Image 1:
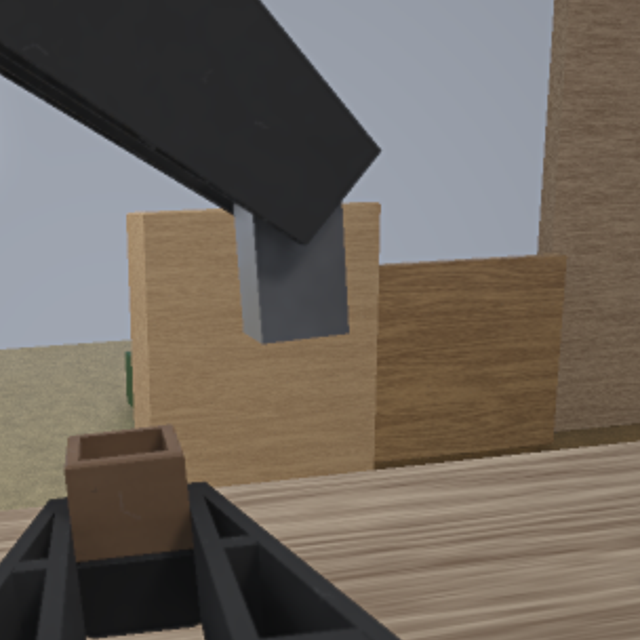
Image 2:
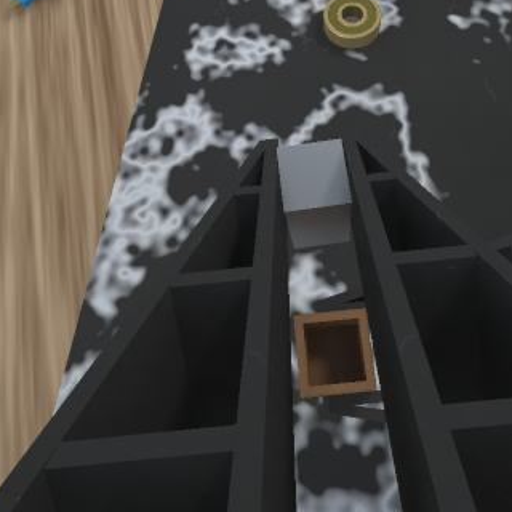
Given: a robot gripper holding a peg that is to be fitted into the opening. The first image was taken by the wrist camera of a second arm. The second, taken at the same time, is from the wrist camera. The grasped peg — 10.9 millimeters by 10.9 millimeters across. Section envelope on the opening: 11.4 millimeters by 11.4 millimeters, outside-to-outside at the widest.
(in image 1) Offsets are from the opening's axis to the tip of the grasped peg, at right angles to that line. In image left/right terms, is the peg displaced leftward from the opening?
No
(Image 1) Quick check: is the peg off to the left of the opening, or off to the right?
It's off to the right.
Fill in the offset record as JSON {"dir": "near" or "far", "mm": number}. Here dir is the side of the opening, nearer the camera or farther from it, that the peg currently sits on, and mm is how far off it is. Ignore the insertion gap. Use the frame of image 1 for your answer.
{"dir": "far", "mm": 3}
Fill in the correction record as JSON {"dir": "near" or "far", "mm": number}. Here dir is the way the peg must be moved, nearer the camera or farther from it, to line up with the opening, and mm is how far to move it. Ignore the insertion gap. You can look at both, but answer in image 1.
{"dir": "near", "mm": 3}
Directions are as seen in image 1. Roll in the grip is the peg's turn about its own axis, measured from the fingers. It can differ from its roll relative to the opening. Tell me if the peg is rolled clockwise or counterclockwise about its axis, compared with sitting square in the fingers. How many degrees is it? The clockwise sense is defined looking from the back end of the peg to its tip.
counterclockwise, 2 degrees
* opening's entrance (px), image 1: x=121, y=443
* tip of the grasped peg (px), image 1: x=294, y=333
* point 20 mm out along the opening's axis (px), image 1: x=104, y=292
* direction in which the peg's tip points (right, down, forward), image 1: [0.11, 0.97, 0.21]
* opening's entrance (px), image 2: x=334, y=351
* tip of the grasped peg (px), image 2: x=317, y=217
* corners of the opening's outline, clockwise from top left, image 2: x=303, y=323, x=358, y=317, x=366, y=380, x=308, y=386
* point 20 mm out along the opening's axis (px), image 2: x=333, y=343
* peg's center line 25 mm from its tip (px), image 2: x=313, y=179
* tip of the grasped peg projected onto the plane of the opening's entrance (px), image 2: x=319, y=231
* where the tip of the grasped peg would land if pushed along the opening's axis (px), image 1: x=300, y=422
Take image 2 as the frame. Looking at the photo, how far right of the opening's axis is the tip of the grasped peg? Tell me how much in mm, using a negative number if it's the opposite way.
-2
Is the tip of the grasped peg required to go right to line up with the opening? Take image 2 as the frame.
yes
